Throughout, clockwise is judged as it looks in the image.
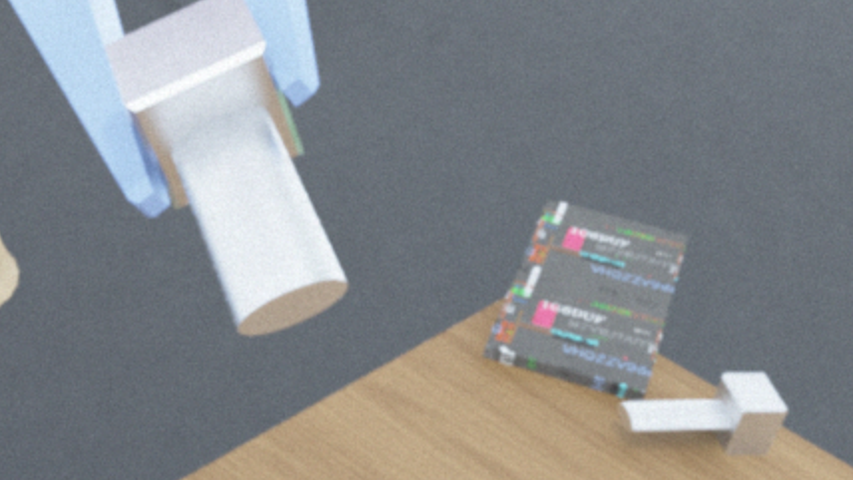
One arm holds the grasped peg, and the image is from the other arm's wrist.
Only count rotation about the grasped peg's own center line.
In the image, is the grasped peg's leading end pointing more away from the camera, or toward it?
toward
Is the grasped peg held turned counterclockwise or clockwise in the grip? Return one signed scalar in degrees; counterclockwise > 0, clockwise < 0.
-18
